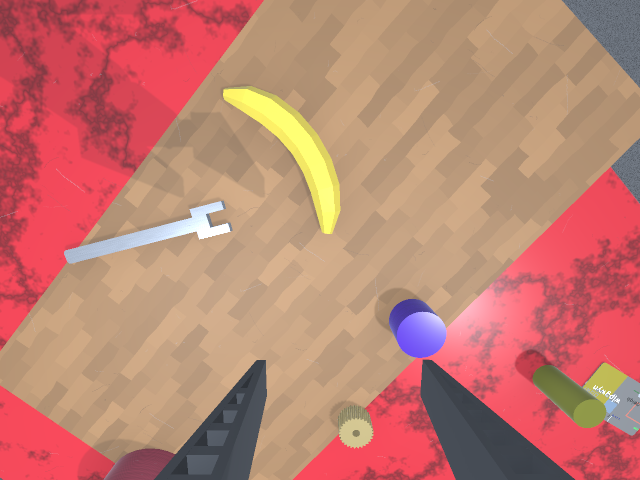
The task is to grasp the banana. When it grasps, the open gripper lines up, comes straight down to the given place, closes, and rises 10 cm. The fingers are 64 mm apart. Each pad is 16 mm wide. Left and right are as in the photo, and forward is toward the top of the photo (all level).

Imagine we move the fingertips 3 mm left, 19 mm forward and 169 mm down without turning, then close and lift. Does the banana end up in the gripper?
No
